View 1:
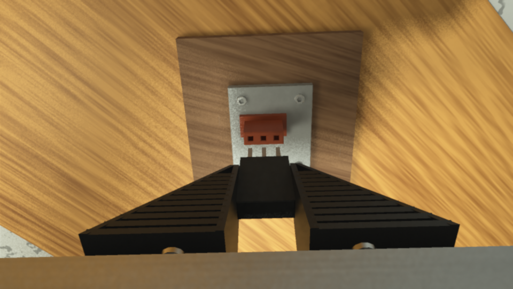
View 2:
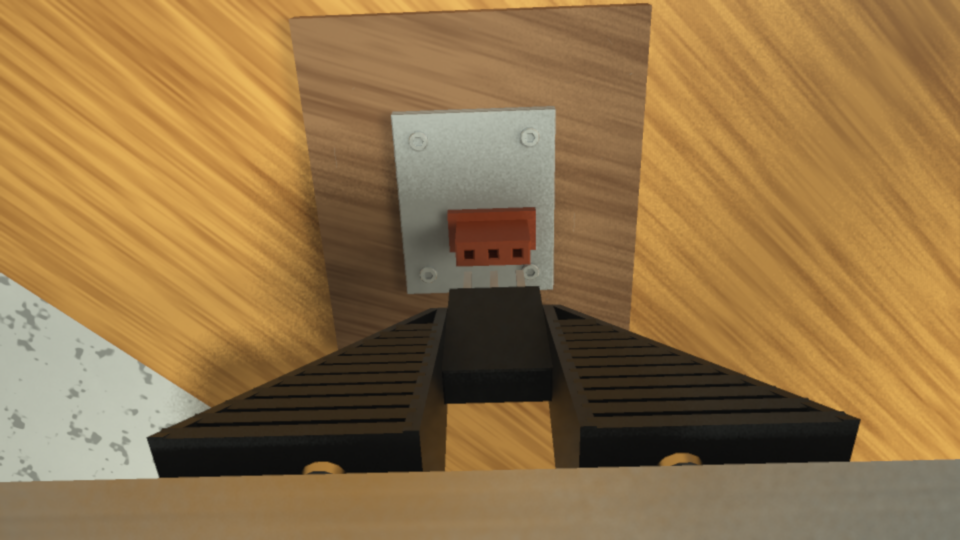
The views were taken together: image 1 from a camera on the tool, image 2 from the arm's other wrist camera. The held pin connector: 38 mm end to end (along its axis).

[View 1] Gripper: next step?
It's lined up and straight, so slide it straight in.
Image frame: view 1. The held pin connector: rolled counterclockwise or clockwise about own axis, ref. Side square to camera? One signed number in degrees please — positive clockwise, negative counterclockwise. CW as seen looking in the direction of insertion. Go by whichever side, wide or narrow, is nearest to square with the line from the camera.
0
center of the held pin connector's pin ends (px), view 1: (263, 149)
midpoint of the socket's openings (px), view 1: (263, 138)
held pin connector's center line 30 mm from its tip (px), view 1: (265, 195)
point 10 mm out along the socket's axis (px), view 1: (264, 150)
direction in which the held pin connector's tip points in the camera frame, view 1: [0.01, -0.44, 0.90]
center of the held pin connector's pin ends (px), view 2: (493, 274)
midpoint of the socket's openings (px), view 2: (493, 254)
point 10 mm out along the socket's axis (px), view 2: (493, 276)
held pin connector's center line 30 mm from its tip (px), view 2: (496, 359)
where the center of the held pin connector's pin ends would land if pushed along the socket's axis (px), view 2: (493, 254)
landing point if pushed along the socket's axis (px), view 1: (263, 138)
